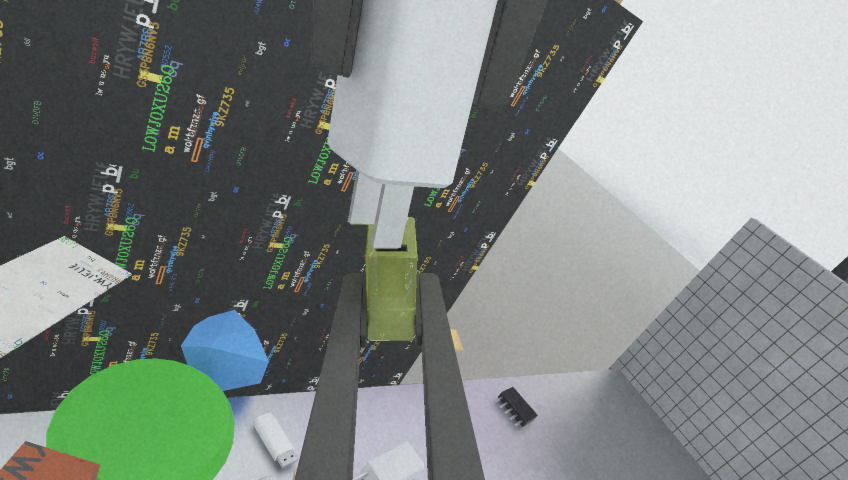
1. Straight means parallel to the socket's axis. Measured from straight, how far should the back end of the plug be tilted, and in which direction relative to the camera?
10°, toward the camera
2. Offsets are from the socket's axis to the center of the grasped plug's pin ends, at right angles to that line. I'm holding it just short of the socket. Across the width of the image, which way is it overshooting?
To the left.
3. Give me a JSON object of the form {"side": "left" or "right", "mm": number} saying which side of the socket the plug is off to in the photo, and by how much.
{"side": "left", "mm": 4.4}
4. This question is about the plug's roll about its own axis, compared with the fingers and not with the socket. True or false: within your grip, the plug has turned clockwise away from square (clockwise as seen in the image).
False
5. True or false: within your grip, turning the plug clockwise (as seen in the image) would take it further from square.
False
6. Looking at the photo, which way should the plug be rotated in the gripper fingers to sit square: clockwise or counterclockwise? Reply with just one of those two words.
clockwise
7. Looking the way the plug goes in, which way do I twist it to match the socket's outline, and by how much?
Clockwise, 25°
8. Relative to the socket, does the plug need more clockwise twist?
Yes.
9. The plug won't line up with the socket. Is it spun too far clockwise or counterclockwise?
It's spun 25° too far counterclockwise.
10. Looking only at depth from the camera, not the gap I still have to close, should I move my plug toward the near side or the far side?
Toward the far side.
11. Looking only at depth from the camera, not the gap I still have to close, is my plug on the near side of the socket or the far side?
It's on the near side.
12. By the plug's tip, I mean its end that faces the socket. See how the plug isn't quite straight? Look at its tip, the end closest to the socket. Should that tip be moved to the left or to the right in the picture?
Right
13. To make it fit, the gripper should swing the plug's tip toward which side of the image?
Right
